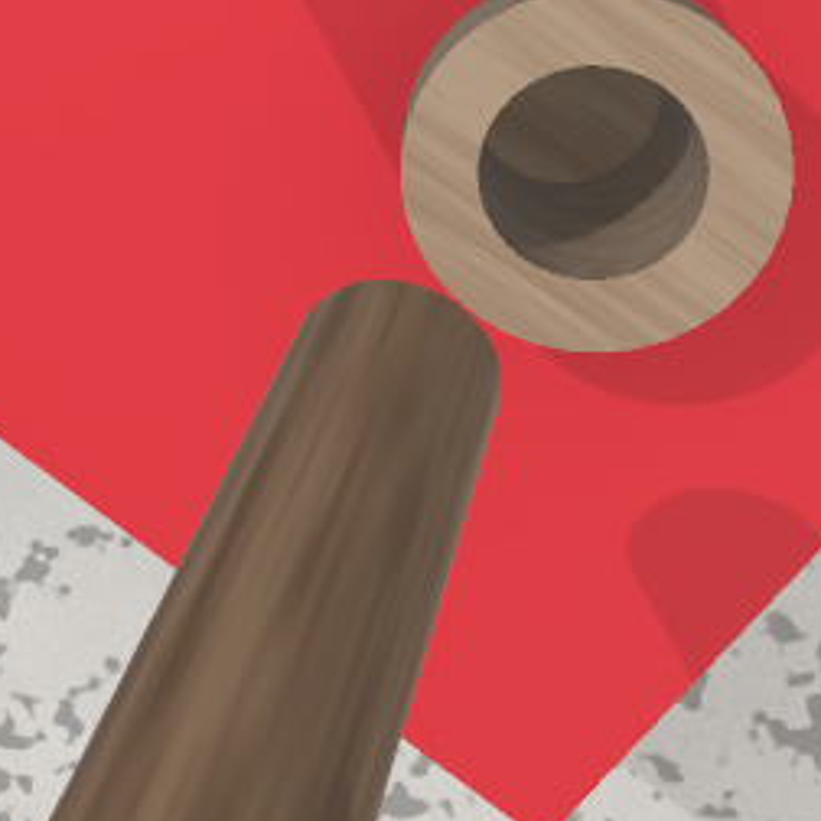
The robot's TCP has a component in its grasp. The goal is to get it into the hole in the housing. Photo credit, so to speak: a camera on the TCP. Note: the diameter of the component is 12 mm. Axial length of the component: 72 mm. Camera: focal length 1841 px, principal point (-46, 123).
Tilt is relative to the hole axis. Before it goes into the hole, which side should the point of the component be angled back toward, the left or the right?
It should be angled back toward the left.

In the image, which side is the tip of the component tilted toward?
Right

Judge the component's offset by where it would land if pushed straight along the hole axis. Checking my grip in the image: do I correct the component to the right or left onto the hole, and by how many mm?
Right, 11.9 mm

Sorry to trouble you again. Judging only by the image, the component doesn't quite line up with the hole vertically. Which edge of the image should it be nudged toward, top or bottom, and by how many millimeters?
Top, 6.9 mm

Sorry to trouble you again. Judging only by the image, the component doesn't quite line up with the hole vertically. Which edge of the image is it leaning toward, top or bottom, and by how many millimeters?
Bottom, 6.9 mm

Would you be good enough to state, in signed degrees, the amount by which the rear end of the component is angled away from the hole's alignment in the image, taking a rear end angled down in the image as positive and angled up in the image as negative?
+12°
